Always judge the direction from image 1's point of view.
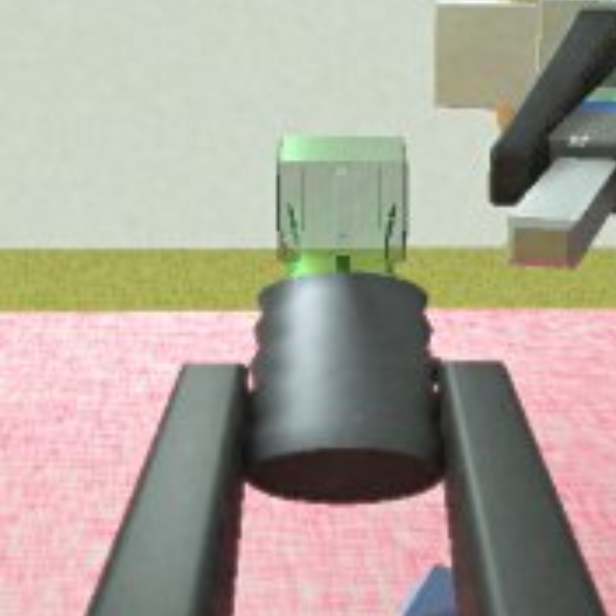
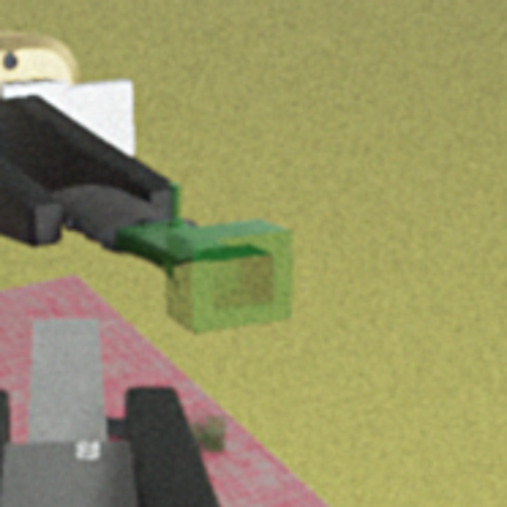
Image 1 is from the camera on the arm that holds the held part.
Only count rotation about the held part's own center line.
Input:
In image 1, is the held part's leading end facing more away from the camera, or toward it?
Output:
Away
